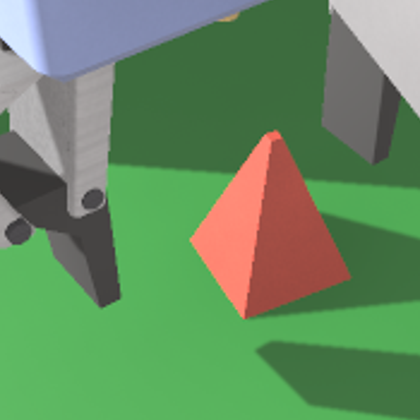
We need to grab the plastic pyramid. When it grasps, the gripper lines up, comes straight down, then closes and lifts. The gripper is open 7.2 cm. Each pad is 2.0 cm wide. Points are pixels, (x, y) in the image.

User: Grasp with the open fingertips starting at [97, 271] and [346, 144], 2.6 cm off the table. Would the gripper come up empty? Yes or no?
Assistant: No
